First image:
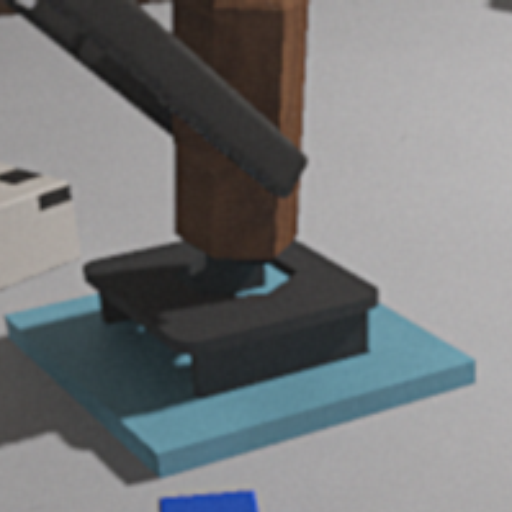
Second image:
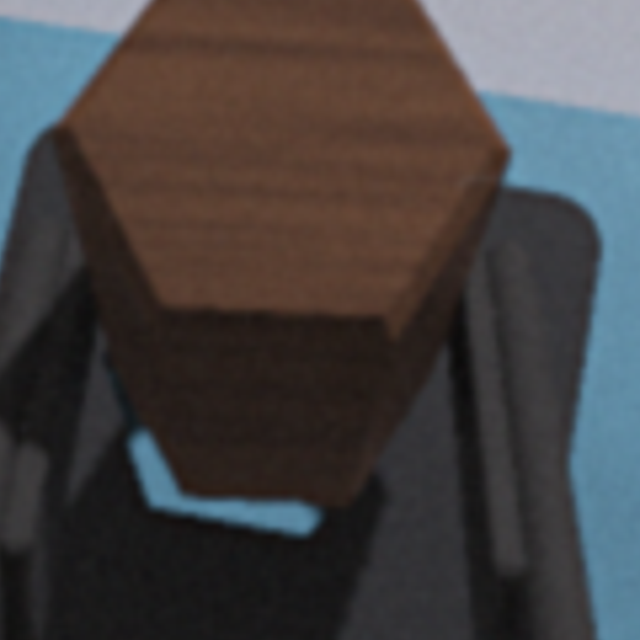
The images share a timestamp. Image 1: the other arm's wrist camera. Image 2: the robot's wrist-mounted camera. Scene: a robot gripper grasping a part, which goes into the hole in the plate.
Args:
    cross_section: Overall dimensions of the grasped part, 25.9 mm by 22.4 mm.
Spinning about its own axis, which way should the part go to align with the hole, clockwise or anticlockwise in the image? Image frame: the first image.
It should go clockwise.
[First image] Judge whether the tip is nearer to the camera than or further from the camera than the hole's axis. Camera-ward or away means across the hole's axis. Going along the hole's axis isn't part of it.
nearer
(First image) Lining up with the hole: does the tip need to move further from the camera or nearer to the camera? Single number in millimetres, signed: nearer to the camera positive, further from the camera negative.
-1.9
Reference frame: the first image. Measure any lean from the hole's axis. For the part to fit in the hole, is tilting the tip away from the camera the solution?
No
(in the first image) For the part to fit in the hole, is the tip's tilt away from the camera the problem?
Yes
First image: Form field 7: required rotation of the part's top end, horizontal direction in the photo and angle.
Left, 5°
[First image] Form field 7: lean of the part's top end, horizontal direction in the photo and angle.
Right, 5°
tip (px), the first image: (236, 239)
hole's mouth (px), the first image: (234, 273)
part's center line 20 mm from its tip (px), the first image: (238, 140)
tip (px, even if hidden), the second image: (271, 369)
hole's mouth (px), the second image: (253, 384)
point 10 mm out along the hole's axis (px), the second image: (243, 358)
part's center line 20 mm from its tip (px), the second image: (274, 291)
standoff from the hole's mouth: 7.7 mm
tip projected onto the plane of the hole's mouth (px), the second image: (277, 389)
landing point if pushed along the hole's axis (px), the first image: (239, 276)
